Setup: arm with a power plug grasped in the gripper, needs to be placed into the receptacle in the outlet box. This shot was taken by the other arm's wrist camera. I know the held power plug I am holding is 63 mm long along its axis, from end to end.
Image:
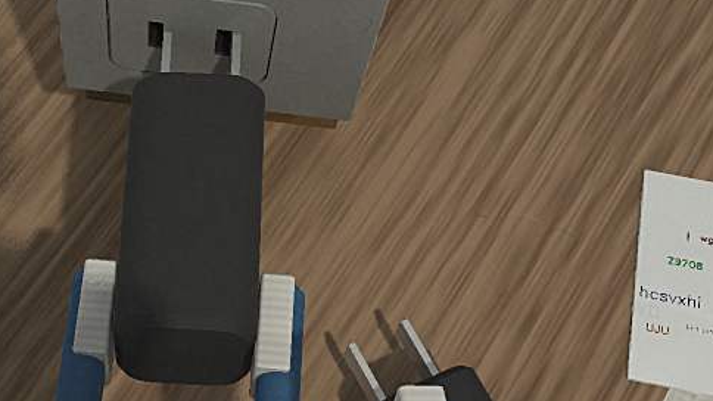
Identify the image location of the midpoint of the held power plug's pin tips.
(202, 42)
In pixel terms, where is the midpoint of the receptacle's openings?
(189, 39)
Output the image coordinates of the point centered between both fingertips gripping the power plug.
(188, 286)
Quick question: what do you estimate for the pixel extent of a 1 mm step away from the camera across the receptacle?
3.3
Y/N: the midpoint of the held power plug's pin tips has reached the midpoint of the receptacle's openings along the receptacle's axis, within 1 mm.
yes
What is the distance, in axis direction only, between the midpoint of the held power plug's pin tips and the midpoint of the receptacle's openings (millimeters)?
0.7 mm
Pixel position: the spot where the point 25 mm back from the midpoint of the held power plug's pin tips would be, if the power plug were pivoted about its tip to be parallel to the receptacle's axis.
(184, 159)
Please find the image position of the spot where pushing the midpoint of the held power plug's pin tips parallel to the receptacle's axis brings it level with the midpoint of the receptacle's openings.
(202, 39)
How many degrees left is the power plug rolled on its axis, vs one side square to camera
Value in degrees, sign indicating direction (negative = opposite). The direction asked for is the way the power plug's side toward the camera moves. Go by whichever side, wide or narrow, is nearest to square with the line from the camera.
+0.4
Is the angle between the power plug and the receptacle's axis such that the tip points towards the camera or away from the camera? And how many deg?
away, 1.6°
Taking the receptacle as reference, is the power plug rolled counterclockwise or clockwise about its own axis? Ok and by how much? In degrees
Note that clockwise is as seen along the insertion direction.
counterclockwise, 1.3°
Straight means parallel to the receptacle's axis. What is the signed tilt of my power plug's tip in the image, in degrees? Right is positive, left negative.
-4.3°
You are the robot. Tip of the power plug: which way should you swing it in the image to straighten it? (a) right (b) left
a
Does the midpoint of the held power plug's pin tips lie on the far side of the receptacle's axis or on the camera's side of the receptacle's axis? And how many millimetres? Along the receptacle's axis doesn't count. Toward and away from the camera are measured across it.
camera's side, 0.5 mm
